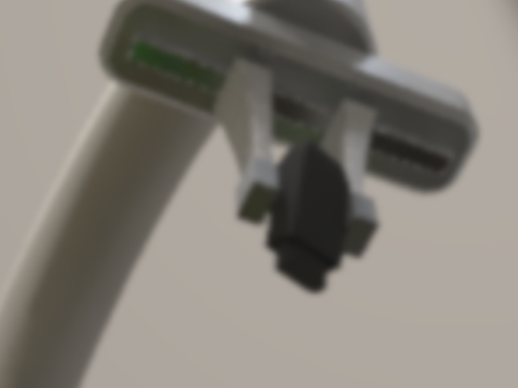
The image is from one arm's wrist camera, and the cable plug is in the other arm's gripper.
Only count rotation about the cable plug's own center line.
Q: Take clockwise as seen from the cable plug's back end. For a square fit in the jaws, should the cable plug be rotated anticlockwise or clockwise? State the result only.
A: clockwise

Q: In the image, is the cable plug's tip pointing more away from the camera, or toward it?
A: toward
